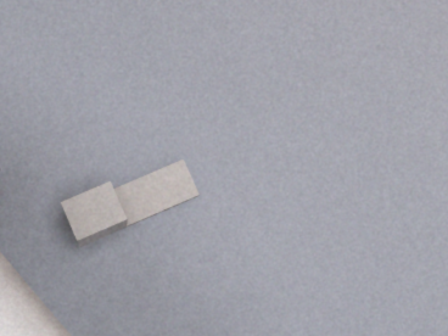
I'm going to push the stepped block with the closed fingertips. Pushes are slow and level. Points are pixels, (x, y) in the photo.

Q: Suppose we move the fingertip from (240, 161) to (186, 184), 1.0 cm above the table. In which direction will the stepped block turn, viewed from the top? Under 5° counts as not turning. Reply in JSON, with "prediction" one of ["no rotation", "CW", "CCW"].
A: {"prediction": "no rotation"}
